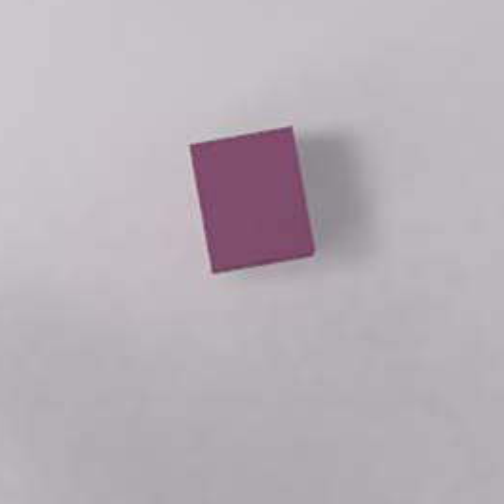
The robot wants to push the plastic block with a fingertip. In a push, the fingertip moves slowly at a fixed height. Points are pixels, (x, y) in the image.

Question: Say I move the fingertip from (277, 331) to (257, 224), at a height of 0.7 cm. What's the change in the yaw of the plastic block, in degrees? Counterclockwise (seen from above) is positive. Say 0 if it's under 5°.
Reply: 0
